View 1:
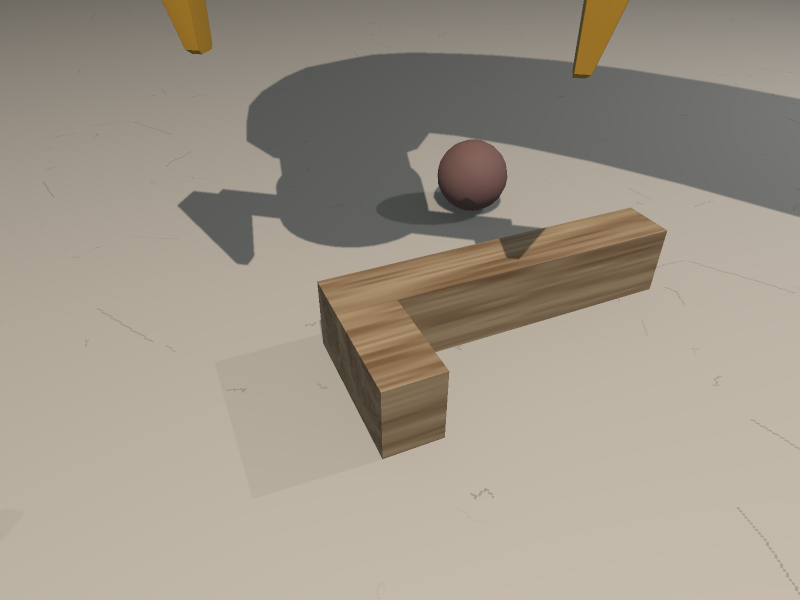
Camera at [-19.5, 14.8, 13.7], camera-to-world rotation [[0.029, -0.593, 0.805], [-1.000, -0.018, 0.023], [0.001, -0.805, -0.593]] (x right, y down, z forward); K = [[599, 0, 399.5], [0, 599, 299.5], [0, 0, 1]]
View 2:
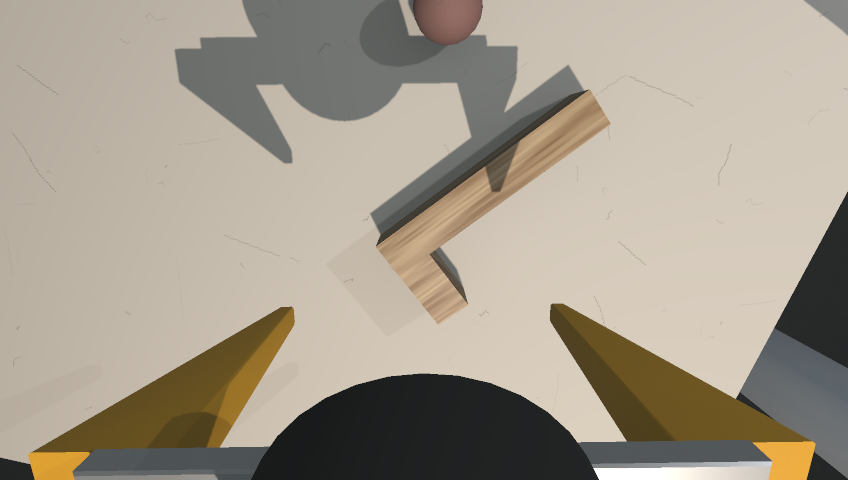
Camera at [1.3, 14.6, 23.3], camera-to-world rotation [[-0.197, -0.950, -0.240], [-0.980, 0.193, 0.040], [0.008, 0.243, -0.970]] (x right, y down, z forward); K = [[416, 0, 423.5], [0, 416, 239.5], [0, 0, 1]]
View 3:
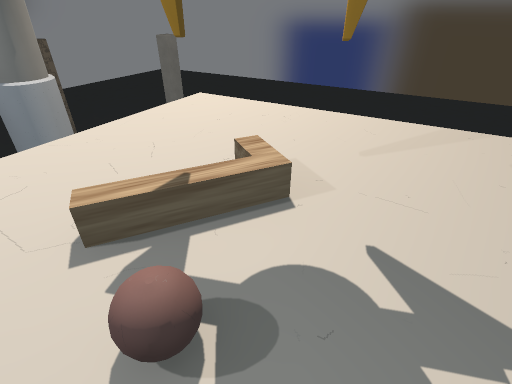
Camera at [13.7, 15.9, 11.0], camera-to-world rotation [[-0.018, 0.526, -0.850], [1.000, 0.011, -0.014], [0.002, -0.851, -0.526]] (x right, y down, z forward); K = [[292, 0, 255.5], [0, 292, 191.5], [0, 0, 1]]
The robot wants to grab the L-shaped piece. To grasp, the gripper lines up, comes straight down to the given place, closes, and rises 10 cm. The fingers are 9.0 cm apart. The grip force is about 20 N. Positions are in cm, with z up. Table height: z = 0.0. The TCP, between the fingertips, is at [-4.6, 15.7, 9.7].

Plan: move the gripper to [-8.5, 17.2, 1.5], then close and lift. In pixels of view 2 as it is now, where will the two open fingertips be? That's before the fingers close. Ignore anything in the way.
[330, 321] and [489, 319]

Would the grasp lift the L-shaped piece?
No.

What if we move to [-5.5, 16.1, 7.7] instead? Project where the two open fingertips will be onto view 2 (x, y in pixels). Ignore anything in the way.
[305, 315] and [528, 312]

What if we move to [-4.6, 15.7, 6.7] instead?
[315, 284] and [528, 282]

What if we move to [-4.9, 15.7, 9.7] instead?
[296, 322] and [551, 319]

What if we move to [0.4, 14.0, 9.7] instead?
[302, 163] and [582, 160]

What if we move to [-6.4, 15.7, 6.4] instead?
[327, 320] and [532, 318]

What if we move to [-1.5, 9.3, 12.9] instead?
[467, 208] and [819, 204]

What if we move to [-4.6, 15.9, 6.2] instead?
[314, 281] and [522, 279]
